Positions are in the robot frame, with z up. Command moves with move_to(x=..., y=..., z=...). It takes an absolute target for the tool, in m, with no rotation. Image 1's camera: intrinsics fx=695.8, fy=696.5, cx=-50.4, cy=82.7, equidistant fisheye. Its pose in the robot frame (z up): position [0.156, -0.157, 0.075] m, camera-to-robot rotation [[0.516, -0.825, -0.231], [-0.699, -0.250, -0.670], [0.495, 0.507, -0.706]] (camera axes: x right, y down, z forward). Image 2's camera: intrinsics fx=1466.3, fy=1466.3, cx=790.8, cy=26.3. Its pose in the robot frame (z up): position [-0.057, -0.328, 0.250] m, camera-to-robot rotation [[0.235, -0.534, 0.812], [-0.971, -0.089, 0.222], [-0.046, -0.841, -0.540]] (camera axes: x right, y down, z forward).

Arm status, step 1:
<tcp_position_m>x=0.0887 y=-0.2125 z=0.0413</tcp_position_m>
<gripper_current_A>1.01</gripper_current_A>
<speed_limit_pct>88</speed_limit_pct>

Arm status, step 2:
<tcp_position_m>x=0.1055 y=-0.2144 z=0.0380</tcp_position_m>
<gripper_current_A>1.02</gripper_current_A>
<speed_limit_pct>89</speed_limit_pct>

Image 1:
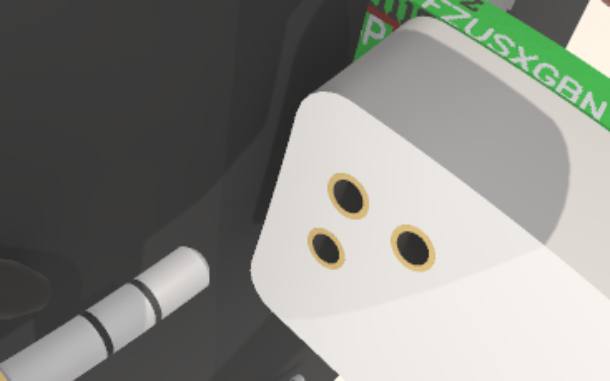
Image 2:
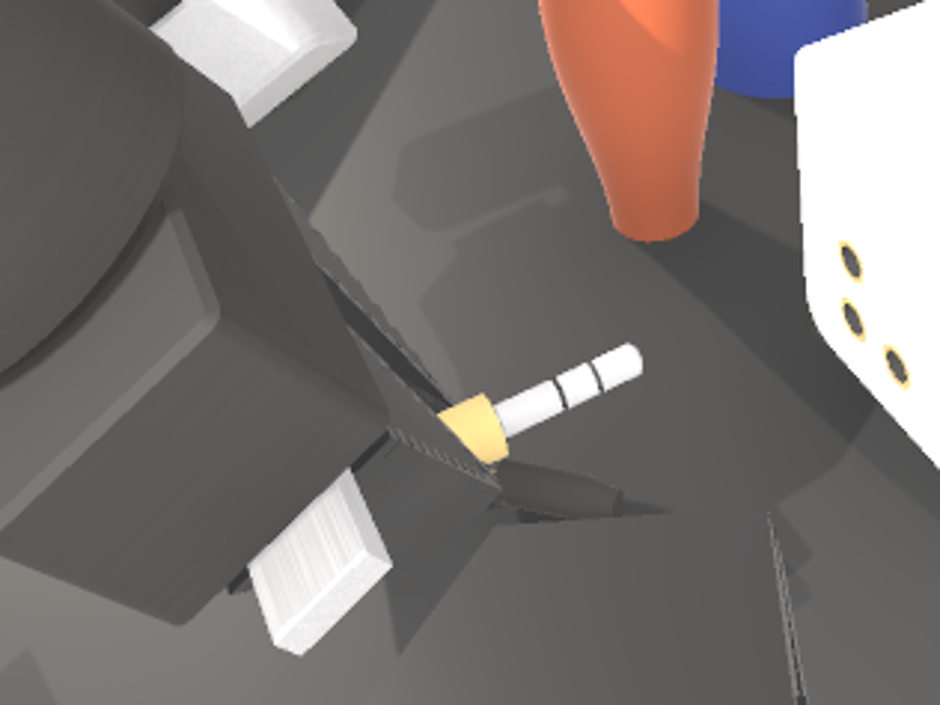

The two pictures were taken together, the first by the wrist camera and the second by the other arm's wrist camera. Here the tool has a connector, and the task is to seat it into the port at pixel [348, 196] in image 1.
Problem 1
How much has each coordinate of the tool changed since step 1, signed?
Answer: x=0.0168 y=-0.0019 z=-0.0033

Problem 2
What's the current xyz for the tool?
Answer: x=0.1055 y=-0.2144 z=0.0380

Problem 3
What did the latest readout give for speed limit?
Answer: 89%
